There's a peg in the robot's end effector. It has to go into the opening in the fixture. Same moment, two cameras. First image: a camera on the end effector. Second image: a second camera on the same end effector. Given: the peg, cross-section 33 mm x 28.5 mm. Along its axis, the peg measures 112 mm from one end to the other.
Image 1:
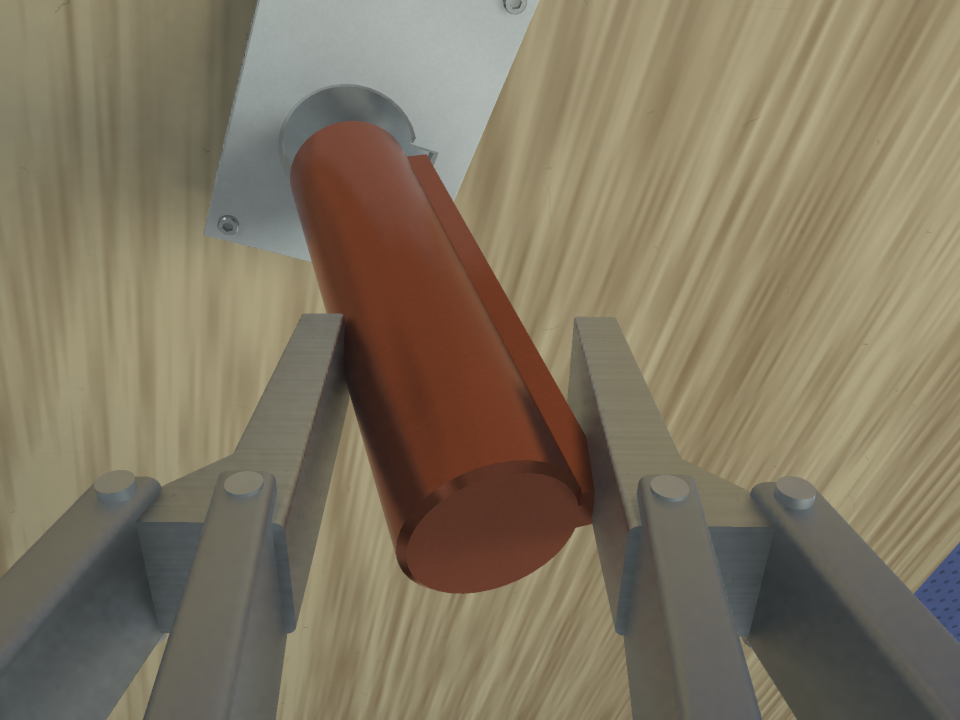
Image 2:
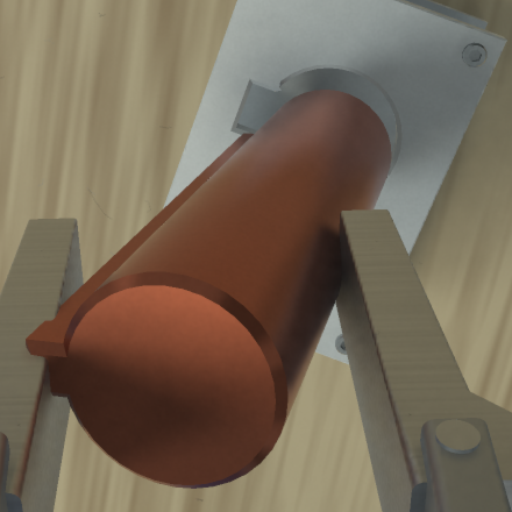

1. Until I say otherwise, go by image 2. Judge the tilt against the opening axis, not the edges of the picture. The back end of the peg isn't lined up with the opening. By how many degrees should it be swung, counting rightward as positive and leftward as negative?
+10°

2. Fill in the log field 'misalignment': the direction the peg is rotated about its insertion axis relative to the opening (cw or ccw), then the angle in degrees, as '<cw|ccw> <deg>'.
ccw 21

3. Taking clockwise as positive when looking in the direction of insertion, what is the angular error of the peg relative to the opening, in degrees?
-21°

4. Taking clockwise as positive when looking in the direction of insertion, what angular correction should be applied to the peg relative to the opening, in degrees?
21°
